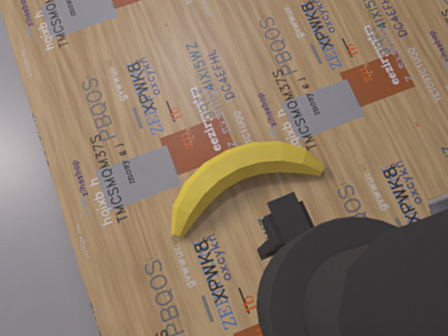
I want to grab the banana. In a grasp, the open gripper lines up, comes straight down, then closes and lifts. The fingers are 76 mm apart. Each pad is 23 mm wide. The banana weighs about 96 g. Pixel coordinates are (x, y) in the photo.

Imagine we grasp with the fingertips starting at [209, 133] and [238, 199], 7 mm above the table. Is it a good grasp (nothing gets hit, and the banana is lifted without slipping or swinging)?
Yes
